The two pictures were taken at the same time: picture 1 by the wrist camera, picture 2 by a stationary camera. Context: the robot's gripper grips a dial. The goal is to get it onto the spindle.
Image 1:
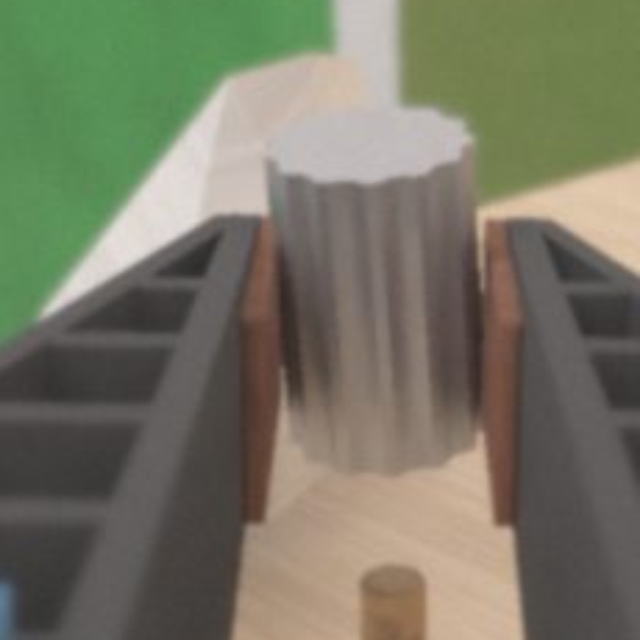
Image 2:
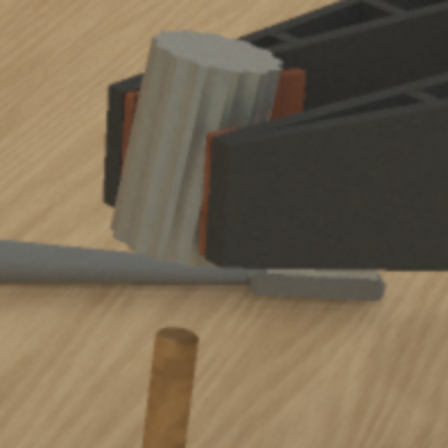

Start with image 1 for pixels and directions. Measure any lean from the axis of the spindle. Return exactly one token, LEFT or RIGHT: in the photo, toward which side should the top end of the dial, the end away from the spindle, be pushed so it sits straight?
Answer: RIGHT
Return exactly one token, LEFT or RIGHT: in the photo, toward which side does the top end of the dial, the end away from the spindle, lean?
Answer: LEFT
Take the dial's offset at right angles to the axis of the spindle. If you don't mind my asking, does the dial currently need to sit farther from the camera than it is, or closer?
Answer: closer
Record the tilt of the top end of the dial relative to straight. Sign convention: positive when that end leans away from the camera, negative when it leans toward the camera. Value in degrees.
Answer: -5°
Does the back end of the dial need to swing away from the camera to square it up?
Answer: Yes
